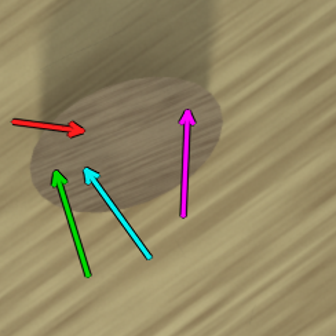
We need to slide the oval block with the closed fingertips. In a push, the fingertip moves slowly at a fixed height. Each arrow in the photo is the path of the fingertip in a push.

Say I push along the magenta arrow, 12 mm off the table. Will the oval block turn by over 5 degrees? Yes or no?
Yes
